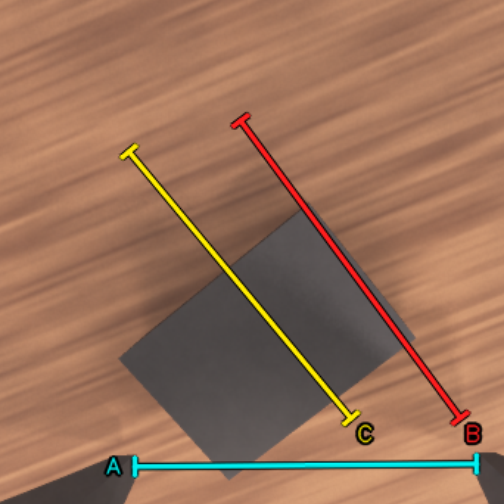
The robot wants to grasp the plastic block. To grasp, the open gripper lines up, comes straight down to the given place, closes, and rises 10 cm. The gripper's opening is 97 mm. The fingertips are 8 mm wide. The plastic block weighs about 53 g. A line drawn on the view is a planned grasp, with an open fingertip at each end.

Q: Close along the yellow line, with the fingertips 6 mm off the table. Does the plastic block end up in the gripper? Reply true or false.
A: true
